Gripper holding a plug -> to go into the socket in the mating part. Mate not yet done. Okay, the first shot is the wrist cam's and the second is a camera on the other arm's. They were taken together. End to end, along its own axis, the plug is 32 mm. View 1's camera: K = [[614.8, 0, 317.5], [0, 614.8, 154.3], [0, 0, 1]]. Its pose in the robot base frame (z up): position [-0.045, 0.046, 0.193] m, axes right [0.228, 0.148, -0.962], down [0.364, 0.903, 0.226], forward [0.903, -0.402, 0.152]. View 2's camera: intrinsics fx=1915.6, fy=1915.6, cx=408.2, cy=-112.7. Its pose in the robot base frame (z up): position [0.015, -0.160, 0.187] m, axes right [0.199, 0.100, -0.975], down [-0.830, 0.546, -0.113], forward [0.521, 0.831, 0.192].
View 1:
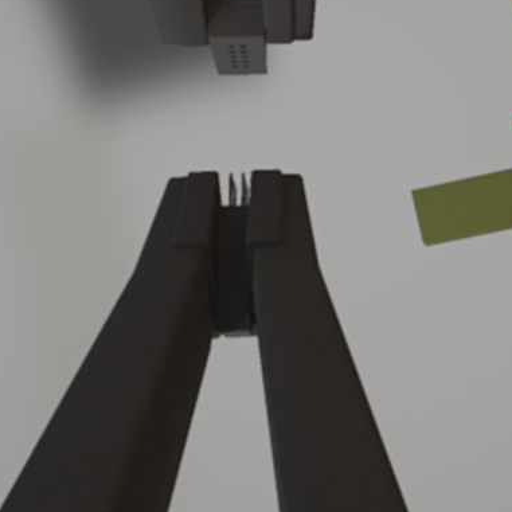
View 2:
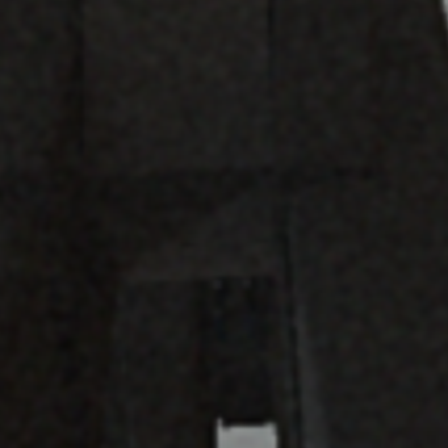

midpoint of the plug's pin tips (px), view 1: [239, 180]
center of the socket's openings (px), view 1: [239, 57]
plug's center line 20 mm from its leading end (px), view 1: [237, 274]
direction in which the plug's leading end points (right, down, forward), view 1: [-0.03, -0.94, 0.35]
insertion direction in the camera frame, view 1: [-0.03, -0.96, 0.29]
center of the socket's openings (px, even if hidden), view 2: [206, 148]
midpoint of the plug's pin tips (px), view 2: [231, 256]
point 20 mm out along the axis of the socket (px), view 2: [224, 226]
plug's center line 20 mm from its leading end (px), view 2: [244, 324]
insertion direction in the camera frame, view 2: [0.02, -0.45, -0.89]
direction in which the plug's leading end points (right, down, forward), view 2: [0.02, -0.50, -0.87]
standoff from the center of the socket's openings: 0.029 m
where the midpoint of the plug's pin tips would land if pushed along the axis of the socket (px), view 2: [206, 146]
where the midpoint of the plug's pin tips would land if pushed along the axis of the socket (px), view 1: [239, 57]

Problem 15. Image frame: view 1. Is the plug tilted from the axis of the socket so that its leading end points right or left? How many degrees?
1° right

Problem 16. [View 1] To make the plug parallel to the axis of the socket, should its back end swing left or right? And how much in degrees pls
1° right

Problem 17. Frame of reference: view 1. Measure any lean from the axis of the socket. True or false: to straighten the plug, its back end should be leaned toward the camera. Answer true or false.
false

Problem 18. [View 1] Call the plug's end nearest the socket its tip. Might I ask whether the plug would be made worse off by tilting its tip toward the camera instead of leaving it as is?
No

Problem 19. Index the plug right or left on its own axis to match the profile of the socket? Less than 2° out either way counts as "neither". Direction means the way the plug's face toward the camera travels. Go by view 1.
neither

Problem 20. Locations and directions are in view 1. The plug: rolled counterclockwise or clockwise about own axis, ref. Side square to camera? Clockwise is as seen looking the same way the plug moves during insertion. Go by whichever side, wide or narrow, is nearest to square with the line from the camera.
counterclockwise

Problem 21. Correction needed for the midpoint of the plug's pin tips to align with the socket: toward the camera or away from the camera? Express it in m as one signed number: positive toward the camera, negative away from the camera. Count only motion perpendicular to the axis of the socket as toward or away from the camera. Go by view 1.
0.000

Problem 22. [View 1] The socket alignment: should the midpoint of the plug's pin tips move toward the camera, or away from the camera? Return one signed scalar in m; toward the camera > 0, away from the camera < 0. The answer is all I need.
0.000

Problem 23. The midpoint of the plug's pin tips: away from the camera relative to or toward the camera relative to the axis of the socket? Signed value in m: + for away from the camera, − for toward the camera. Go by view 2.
0.000

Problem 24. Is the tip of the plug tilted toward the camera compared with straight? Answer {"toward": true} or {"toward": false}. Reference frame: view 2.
{"toward": false}
